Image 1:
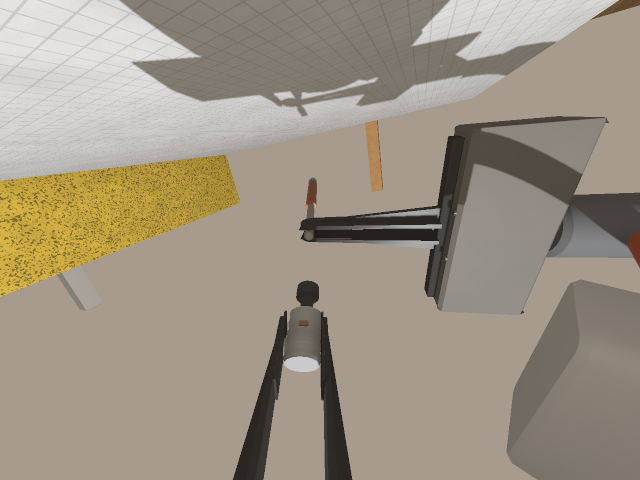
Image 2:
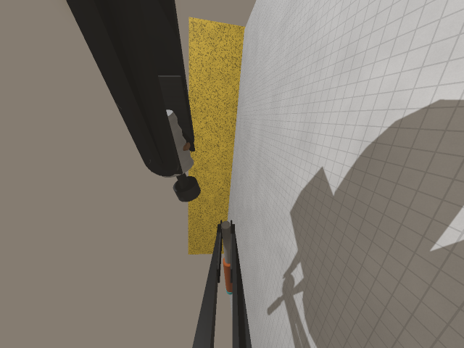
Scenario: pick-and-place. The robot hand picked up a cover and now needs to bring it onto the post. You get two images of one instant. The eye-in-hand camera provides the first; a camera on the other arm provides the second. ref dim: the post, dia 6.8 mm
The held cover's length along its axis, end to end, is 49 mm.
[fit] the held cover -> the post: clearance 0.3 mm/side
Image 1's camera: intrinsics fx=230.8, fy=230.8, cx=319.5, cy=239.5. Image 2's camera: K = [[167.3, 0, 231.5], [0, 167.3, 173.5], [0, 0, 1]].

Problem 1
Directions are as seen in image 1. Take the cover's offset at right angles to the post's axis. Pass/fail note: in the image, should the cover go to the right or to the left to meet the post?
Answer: To the left

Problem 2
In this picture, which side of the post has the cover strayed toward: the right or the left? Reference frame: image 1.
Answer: It has strayed toward the right.

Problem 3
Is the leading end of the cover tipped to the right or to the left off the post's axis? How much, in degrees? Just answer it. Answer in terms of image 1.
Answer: right, 1°

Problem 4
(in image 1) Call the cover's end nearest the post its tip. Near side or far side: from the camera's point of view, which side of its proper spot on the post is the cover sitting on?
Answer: Far side

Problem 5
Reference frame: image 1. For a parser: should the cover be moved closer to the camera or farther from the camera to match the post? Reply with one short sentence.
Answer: It should be moved closer to the camera.

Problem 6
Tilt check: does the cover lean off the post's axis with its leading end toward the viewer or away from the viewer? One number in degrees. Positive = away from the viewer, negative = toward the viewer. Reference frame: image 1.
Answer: -10

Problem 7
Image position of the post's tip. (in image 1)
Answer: (308, 237)

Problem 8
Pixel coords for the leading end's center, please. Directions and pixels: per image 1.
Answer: (308, 287)

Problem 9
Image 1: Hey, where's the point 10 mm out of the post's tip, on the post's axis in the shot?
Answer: (308, 243)

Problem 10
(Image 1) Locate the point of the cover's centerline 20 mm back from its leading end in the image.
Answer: (306, 313)

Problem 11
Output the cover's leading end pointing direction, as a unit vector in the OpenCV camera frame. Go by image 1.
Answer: [0.03, -0.63, 0.78]

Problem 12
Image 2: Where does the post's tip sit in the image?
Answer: (225, 223)

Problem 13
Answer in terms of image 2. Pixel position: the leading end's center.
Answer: (189, 193)

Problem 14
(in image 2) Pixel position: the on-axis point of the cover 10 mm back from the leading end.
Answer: (184, 181)

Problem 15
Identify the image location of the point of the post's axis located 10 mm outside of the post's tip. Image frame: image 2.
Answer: (225, 215)

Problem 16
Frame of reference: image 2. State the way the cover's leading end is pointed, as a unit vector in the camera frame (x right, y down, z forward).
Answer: [0.18, 0.78, 0.60]

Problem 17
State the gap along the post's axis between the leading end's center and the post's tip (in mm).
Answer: 30.8 mm

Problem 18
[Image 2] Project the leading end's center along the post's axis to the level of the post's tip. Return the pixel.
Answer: (196, 222)

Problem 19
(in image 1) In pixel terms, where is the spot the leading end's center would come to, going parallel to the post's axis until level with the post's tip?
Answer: (309, 261)

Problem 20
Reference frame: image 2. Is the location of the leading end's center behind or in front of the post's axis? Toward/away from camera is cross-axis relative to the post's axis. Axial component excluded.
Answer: behind
